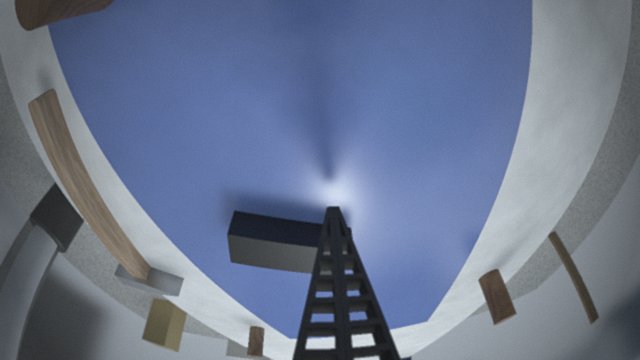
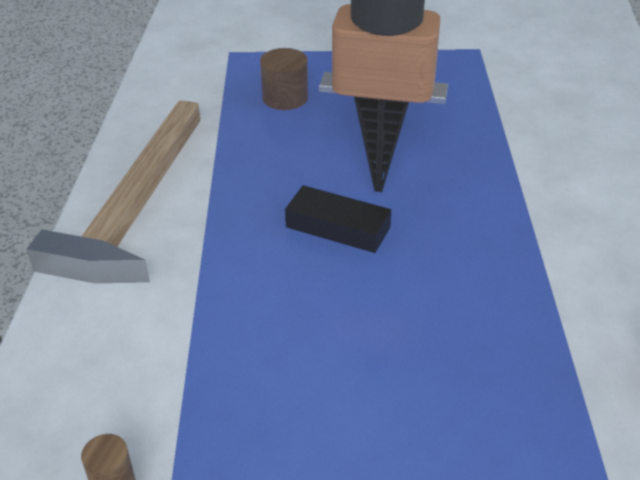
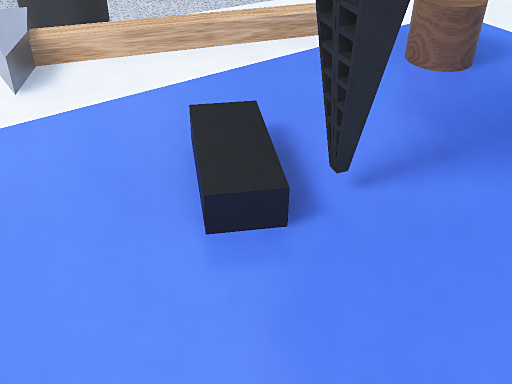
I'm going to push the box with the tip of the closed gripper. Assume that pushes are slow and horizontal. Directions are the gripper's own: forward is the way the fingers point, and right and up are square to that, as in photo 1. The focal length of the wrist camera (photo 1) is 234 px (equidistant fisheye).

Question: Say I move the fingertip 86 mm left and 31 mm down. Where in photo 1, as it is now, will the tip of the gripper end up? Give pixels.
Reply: (212, 238)

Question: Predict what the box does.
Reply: It slides, and turns counterclockwise by about 20° (seen from above).

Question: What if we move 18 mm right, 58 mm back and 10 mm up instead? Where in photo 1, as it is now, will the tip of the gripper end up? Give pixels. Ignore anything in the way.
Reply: (385, 293)

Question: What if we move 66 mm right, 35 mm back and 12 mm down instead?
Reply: (445, 262)
